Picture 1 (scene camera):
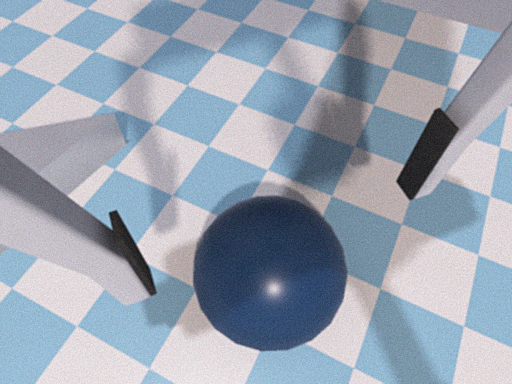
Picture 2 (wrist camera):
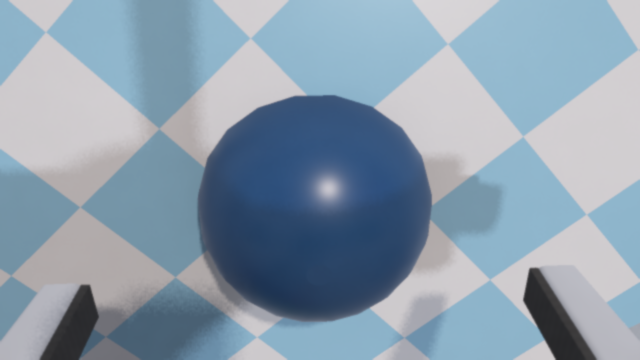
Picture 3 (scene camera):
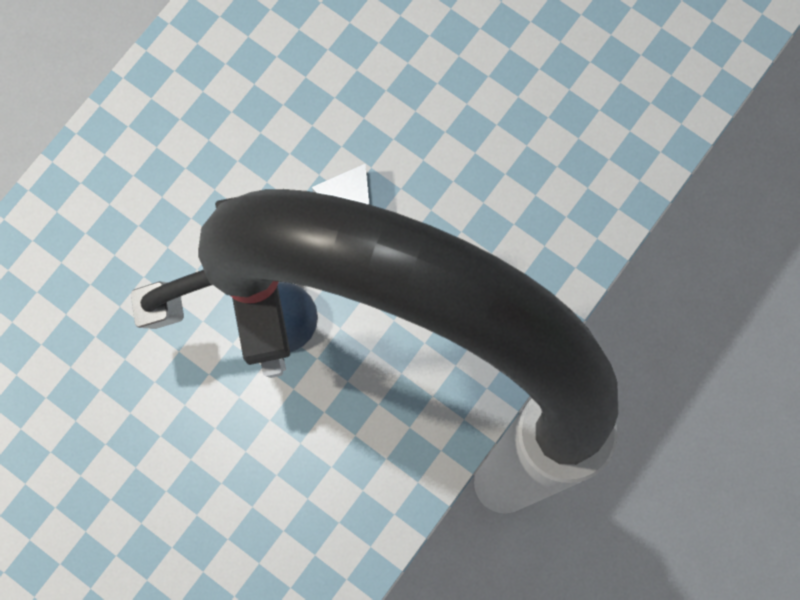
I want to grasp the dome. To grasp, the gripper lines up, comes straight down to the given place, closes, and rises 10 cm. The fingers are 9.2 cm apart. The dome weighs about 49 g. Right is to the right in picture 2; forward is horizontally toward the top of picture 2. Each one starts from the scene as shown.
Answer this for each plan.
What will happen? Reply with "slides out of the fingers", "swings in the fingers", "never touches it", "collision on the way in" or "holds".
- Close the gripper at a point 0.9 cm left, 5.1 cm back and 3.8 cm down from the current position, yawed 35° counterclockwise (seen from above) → collision on the way in
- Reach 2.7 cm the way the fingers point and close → slides out of the fingers
